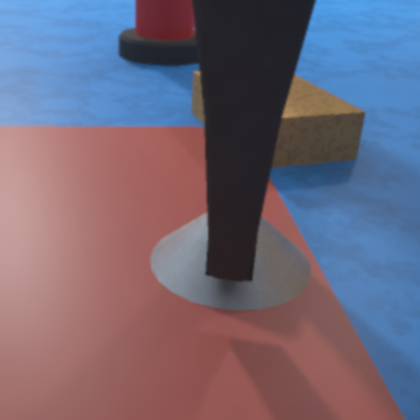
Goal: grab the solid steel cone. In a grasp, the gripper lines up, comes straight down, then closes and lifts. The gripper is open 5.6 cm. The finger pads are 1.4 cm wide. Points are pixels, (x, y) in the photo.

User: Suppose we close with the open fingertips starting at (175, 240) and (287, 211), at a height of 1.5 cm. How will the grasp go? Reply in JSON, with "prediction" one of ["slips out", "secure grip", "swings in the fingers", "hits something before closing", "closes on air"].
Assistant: {"prediction": "slips out"}
